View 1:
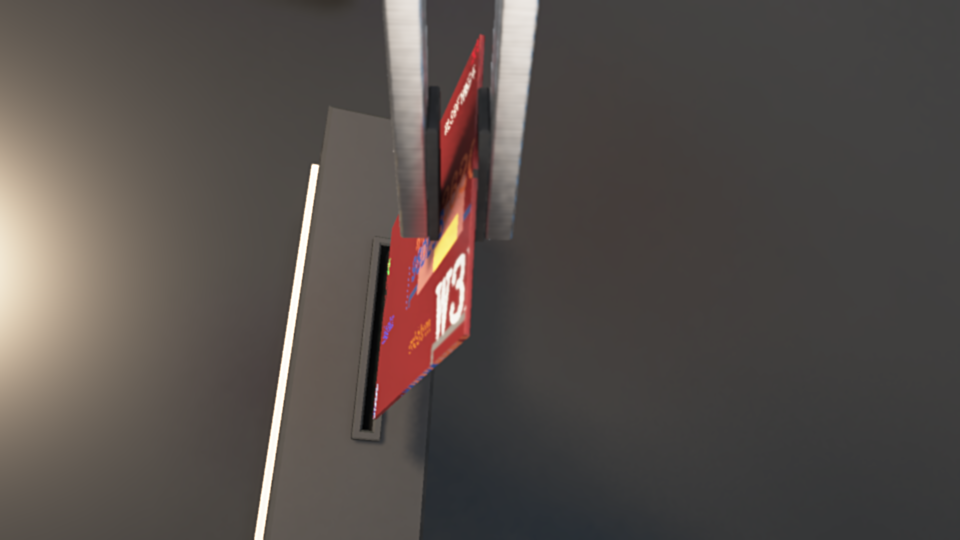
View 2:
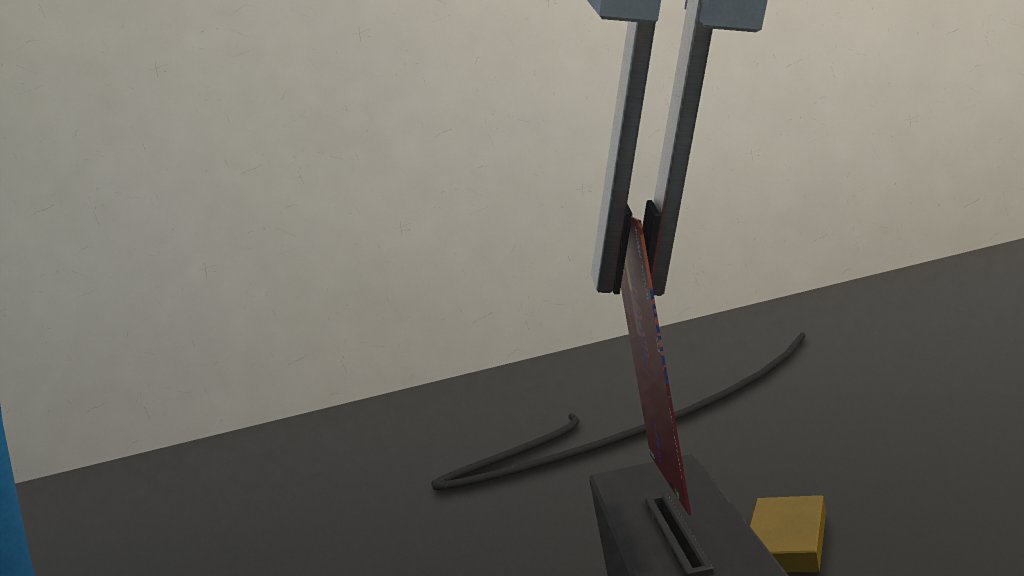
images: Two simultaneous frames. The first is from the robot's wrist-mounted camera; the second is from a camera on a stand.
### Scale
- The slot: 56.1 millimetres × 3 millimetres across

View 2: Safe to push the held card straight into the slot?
Yes. It's lined up and straight, so guide it straight in.
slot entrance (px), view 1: (377, 332)
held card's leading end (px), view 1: (384, 319)
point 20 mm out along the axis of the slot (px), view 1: (389, 313)
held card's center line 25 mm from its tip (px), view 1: (402, 290)
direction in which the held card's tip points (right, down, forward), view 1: [-0.29, 0.34, 0.89]
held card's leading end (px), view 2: (669, 482)
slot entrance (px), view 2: (675, 528)
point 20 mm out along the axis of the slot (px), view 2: (665, 468)
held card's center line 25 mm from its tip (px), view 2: (655, 406)
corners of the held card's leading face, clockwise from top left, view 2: (651, 456), (653, 456), (690, 512), (687, 513)
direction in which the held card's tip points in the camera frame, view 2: [0.19, 0.97, 0.16]
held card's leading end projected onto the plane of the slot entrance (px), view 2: (677, 527)
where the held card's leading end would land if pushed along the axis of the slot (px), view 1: (375, 333)
